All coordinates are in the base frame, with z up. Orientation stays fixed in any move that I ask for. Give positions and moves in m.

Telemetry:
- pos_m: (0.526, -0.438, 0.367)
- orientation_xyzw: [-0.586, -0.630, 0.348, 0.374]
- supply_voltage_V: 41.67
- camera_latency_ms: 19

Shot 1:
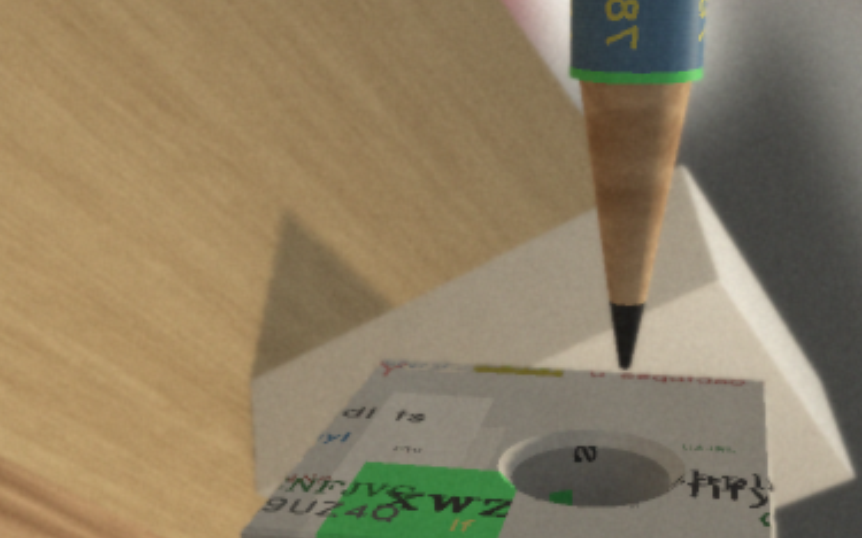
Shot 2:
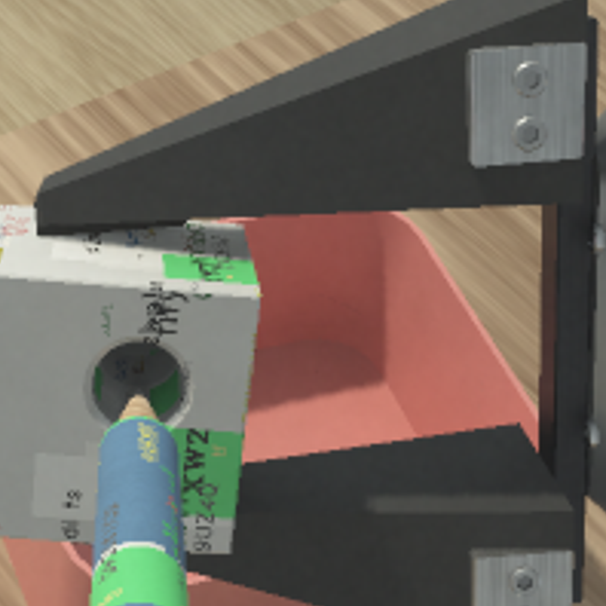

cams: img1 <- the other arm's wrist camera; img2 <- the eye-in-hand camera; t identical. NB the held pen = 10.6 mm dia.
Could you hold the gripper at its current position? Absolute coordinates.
(0.526, -0.438, 0.367)
